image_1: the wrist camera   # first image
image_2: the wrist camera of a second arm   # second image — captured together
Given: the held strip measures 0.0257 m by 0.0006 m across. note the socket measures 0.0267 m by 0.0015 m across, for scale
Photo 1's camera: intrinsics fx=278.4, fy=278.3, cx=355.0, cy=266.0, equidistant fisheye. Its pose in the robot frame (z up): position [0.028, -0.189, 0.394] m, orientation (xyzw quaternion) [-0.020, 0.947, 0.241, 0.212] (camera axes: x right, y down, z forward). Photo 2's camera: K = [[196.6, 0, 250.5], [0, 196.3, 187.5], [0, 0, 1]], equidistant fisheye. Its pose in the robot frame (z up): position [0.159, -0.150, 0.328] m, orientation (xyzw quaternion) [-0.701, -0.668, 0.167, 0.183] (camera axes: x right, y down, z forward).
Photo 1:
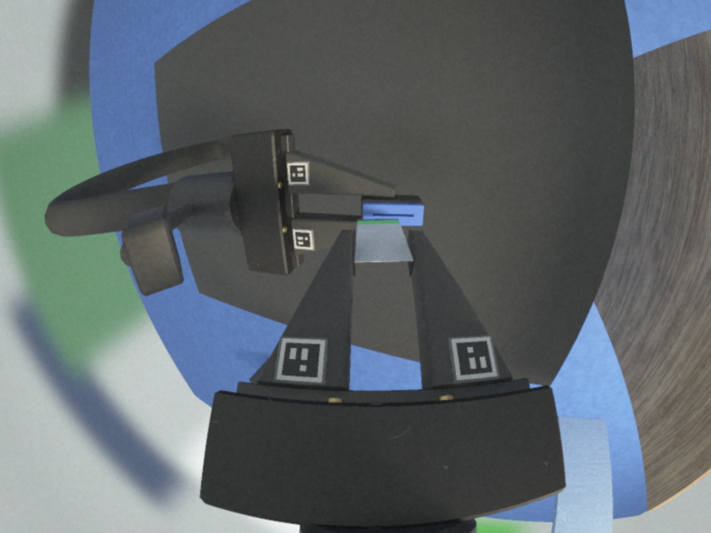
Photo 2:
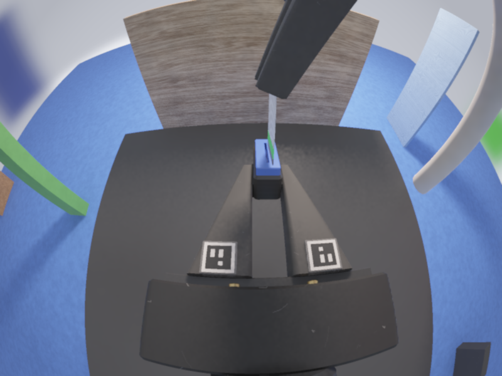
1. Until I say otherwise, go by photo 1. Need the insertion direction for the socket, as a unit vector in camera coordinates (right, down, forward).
[0.03, -0.47, 0.88]

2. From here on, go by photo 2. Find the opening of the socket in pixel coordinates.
(266, 151)

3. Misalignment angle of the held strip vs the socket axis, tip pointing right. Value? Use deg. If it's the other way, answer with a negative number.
0

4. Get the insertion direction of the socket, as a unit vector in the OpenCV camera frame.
[0.01, 0.78, 0.62]

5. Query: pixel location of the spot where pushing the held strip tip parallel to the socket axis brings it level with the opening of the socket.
(269, 159)

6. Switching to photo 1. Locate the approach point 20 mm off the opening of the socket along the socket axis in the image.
(396, 225)

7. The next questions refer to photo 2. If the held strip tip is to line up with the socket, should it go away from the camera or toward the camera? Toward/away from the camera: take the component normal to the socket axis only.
away

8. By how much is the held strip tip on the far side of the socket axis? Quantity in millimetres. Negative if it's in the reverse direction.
-9.9

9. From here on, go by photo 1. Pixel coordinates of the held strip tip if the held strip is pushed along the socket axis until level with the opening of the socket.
(377, 217)

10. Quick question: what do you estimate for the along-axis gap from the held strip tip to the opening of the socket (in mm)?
3.8

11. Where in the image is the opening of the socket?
(393, 215)

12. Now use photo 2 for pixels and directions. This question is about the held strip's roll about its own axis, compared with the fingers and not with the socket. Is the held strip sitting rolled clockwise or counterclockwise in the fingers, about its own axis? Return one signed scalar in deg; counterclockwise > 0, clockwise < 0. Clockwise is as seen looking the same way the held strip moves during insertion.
2

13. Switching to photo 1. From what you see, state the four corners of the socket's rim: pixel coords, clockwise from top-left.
(372, 213), (413, 214), (413, 216), (372, 216)

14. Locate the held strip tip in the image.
(378, 219)

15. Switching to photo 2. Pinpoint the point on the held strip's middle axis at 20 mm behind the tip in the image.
(271, 122)

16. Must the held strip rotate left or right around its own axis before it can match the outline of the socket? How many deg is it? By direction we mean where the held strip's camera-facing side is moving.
2° left

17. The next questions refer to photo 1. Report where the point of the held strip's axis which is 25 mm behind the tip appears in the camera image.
(380, 233)

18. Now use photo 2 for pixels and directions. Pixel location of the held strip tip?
(270, 154)

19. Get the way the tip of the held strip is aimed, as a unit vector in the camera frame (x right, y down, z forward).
[0.01, 0.78, 0.62]

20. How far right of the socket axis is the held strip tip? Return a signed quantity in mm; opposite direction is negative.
2.4

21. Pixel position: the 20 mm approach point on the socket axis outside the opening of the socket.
(267, 122)
